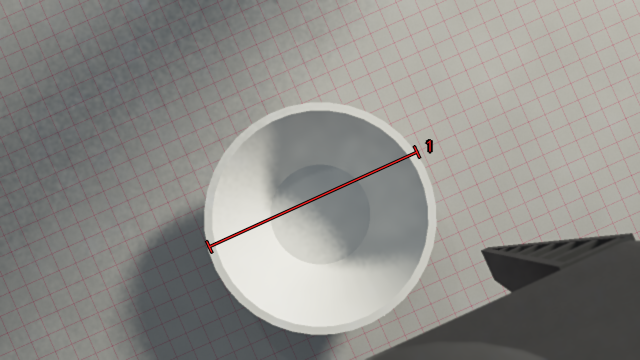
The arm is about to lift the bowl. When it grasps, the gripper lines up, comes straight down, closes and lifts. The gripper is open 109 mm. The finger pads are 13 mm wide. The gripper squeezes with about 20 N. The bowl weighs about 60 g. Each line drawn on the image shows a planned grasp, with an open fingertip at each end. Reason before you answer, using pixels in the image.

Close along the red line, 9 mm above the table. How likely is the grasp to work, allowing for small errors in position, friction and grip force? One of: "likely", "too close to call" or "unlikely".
Open fingertips: (209, 246) and (417, 152)
Way in: clear.
The fingers overlap it by 24 mm from their tips.
Width at the pads: 100 mm
Once gripped, the pads press on it about 5° from head-on.
Weight: about 60 g
Center of mass: (320, 215), 8 mm horizontally from the middle of where it's gripped
The pads can hold that.
Answer: likely
